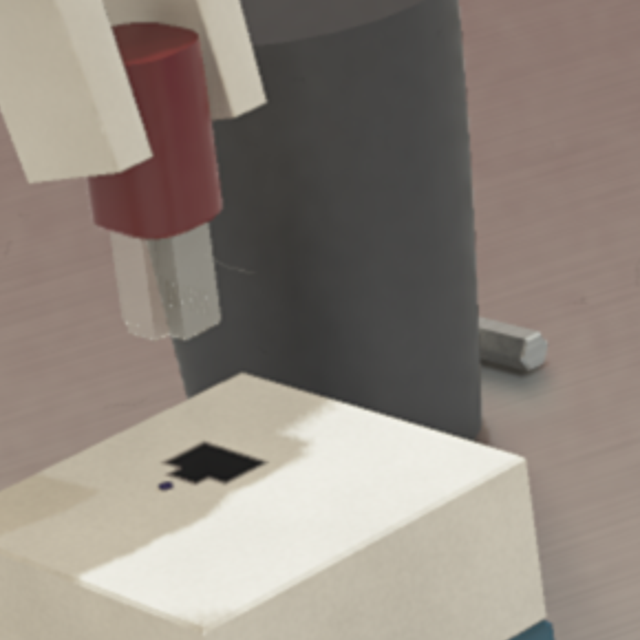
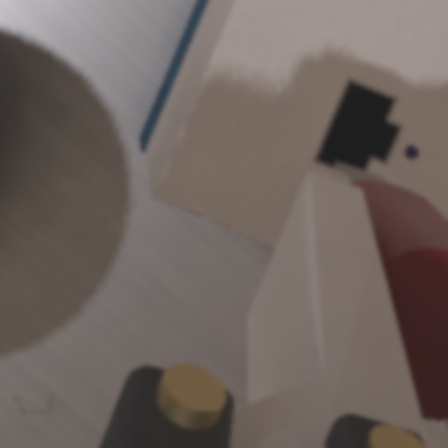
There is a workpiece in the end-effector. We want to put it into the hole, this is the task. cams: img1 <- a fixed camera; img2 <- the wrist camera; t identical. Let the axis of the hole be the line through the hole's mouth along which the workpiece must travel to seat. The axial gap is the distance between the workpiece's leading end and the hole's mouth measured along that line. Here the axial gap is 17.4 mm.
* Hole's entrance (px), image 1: (214, 462)
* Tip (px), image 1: (171, 322)
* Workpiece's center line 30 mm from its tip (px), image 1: (142, 107)
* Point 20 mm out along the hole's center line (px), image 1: (191, 321)
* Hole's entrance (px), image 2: (355, 129)
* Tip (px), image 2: (345, 213)
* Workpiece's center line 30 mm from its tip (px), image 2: (408, 300)
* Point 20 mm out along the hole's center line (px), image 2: (389, 173)
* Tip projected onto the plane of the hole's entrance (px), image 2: (320, 171)
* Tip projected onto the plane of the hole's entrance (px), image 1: (191, 444)

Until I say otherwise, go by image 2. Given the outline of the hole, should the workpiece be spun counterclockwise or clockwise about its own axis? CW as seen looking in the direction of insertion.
Clockwise

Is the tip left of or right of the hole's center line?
Left

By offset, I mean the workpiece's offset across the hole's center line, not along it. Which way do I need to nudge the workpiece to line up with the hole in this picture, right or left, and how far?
Right, 4.9 mm

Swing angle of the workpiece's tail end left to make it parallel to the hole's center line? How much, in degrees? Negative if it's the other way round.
+1

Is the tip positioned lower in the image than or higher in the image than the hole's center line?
Lower

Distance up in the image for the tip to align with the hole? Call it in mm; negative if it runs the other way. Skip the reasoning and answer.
+5.7

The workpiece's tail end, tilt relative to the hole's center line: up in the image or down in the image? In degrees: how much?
Up, 2 deg

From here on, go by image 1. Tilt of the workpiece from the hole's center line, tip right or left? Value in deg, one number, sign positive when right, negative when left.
-2

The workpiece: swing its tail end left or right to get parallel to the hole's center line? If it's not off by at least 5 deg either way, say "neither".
neither
